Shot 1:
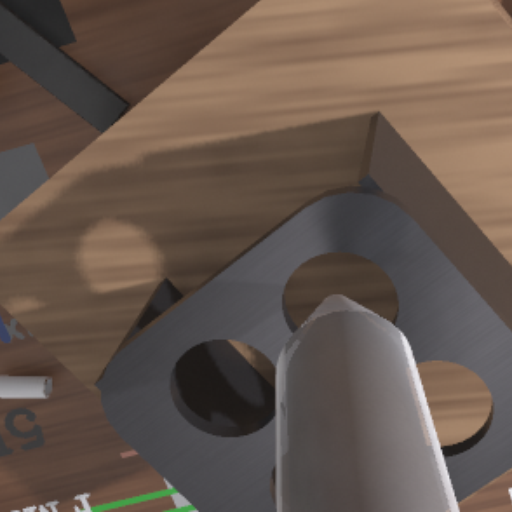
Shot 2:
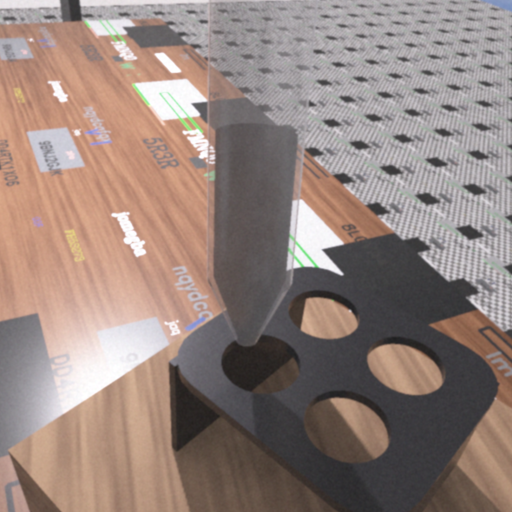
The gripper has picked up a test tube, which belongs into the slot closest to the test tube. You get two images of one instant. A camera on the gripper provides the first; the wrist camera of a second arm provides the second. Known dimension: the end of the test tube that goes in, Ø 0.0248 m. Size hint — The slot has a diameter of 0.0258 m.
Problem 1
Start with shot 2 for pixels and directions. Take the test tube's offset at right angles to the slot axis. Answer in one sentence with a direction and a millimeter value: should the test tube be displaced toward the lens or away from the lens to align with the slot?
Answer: It should be displaced 1.0 mm away from the lens.
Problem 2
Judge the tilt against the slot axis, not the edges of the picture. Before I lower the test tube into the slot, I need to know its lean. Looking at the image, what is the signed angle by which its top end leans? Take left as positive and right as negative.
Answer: 2°
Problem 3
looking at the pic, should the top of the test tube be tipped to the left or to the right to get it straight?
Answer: right
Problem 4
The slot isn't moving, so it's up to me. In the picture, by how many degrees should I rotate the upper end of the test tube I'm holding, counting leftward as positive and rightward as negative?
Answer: -2°
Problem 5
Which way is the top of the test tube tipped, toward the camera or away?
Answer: away
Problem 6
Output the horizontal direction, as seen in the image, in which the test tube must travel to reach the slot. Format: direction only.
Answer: right
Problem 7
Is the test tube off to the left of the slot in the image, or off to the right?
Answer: It's off to the left.
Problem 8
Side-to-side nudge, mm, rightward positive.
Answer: 5.3 mm
